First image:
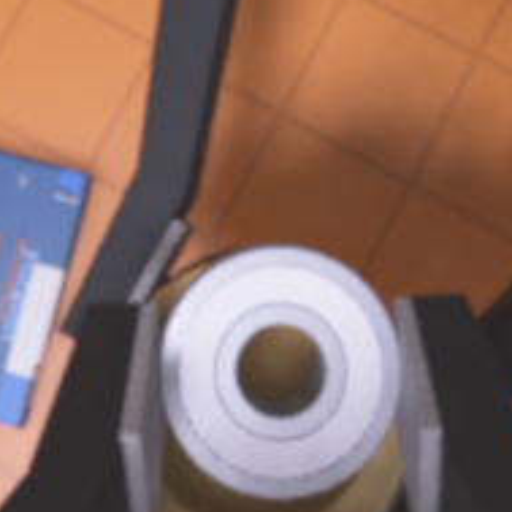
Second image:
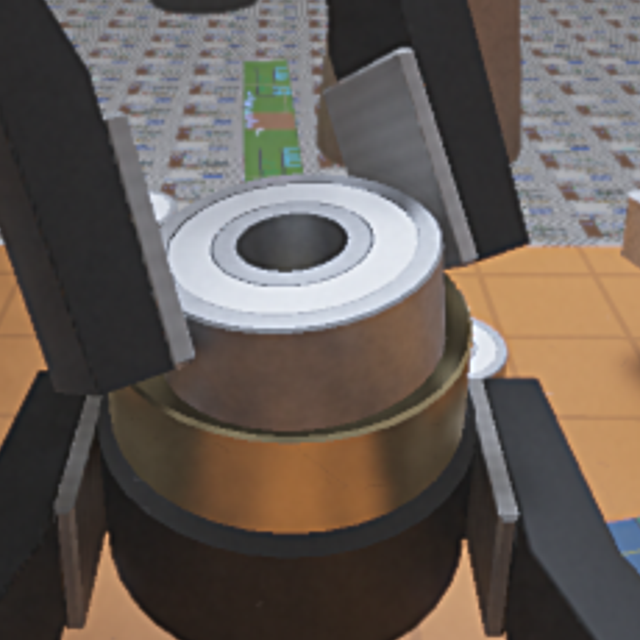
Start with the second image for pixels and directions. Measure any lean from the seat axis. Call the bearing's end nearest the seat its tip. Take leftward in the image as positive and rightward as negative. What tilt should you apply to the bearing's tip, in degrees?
6°
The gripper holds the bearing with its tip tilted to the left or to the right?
The tip is tilted to the right.
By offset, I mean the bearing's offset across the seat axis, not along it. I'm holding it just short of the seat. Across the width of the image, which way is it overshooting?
To the right.
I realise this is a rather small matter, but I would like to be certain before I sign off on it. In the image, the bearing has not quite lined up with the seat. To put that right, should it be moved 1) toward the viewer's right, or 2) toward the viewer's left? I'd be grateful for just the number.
2
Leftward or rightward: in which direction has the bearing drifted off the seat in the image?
Rightward
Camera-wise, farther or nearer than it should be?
Nearer
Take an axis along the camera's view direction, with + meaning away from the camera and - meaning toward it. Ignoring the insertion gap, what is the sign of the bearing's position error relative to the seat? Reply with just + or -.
-
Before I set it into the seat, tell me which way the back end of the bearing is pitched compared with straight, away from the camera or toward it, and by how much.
Away from the camera by 2°
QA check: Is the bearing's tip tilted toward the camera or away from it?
The tip is tilted 2° toward the camera.
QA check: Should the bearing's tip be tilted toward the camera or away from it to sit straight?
The tip should be tilted 2° away from the camera.
